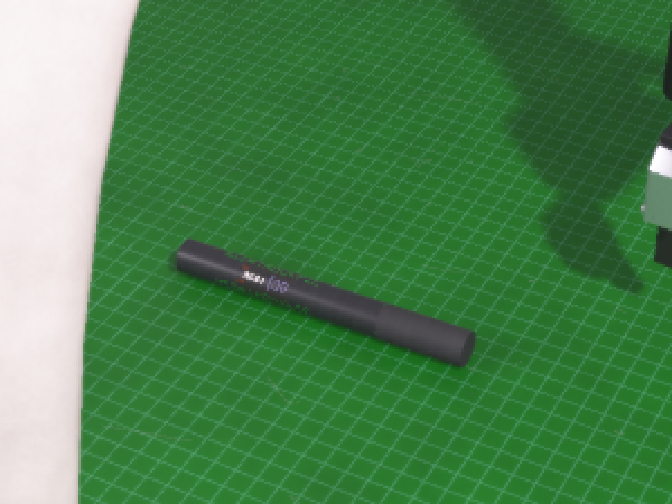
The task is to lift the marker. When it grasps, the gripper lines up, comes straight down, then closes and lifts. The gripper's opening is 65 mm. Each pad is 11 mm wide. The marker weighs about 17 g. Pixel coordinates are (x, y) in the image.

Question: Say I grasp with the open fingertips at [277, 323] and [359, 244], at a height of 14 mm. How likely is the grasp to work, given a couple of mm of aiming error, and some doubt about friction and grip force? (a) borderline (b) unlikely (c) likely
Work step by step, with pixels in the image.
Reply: Way in: clear.
The fingers overlap it by 2 mm from their tips.
They meet a corner or a slope.
That's too steep for friction to hold.
Answer: b
